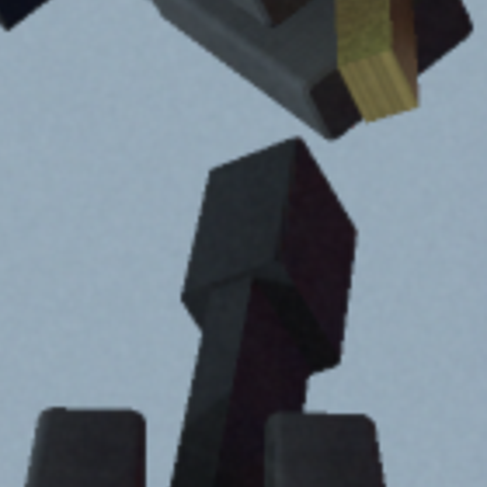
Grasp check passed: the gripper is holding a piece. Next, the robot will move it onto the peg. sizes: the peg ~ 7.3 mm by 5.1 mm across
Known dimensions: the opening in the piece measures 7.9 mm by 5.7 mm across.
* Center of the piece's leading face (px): [283, 201]
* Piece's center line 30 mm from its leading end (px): [245, 417]
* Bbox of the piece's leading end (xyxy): [206, 132, 360, 267]
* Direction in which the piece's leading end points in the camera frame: [0.19, -0.56, 0.81]
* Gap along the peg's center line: 11.6 mm
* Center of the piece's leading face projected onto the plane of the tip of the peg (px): [282, 112]
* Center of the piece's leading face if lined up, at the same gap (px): [383, 175]
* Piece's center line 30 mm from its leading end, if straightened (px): [286, 465]
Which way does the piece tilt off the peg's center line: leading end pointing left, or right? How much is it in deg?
Right, 6°
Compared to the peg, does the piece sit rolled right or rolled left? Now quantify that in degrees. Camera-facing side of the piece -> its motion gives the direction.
Left, 6°
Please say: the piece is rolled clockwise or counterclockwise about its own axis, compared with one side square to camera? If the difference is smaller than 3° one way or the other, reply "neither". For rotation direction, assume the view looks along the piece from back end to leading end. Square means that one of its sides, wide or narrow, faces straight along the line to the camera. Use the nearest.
Counterclockwise
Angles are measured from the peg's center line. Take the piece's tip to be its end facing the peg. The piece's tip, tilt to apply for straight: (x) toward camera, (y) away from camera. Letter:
x
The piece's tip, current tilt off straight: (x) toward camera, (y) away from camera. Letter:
y
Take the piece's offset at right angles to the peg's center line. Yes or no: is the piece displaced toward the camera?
No
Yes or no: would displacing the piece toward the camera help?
Yes
